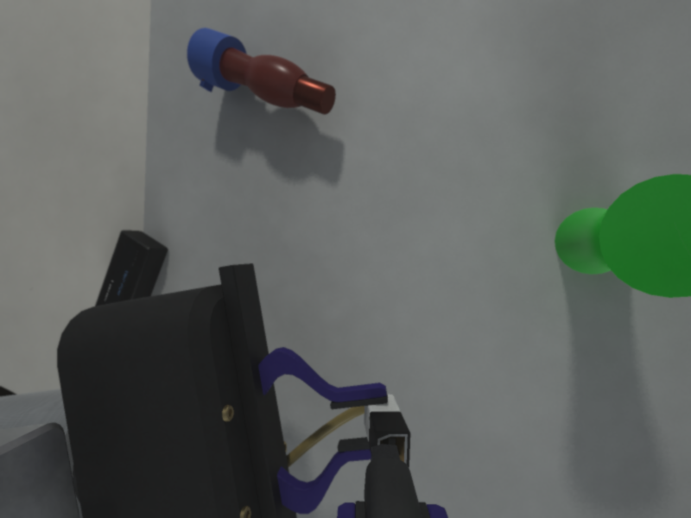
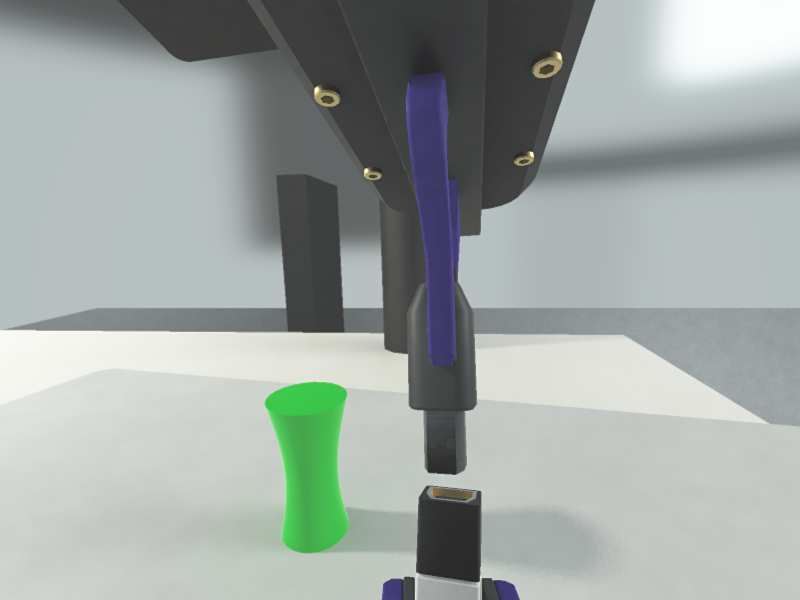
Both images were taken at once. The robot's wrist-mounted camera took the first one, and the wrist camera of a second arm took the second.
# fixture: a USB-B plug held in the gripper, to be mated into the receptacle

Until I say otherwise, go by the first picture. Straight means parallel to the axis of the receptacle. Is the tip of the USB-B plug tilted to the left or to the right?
The tip is tilted to the right.
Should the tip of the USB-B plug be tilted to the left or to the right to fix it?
The tip should be tilted to the left.
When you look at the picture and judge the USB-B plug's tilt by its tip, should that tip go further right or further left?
The tip should go further left.
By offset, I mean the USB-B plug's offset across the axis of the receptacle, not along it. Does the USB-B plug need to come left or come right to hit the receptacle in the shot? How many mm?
Right, 3 mm
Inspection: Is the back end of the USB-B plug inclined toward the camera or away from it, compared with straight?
The back end is inclined 4° toward the camera.
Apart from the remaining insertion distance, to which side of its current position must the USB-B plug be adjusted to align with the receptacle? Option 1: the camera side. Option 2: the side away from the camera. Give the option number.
2
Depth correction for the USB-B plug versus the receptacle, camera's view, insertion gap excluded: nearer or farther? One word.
farther
